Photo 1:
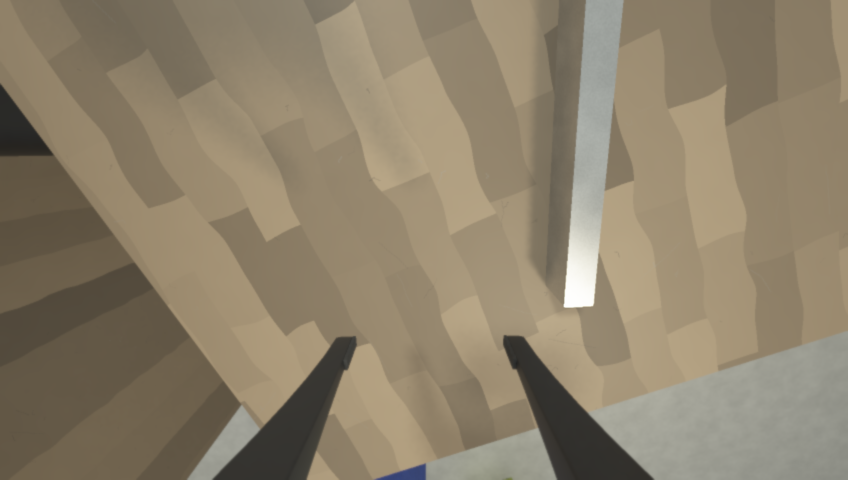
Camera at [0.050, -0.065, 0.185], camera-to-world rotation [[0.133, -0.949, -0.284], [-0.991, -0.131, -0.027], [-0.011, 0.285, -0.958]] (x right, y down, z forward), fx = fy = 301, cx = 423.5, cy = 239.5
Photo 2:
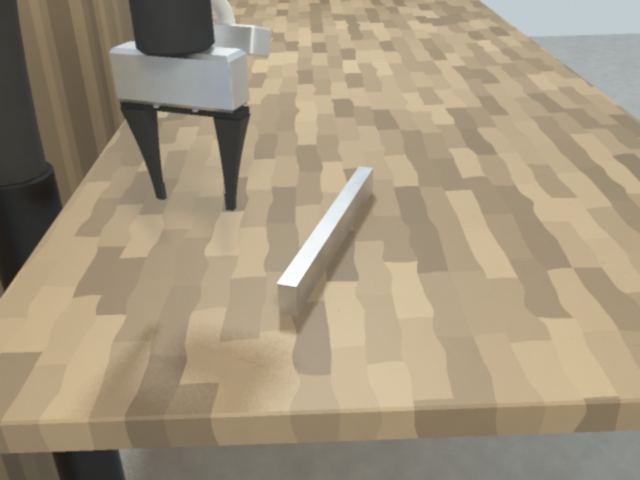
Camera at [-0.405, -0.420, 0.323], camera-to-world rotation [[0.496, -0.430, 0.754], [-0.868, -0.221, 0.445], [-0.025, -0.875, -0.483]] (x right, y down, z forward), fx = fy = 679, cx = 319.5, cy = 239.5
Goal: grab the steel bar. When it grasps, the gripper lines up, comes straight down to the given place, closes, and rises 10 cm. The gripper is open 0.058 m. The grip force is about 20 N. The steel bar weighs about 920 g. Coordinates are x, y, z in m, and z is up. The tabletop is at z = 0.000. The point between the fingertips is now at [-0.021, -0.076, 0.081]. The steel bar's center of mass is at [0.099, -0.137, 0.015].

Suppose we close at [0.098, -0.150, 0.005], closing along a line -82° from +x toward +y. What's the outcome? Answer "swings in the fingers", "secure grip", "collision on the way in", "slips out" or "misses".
secure grip
